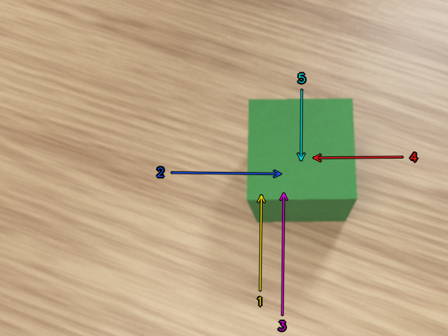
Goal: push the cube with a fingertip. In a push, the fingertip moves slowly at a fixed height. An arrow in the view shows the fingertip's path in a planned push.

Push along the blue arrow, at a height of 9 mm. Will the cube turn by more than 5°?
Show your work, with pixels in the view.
The push goes from [171, 172] to [280, 173].
In the view, it goes mostly right.
The center of mass is at [301, 165]. Projected to the push's height, it's at [300, 173].
The push's line passes through the center of mass.
Pushing right, through the center of mass, slides it with almost no turn.
Answer: No
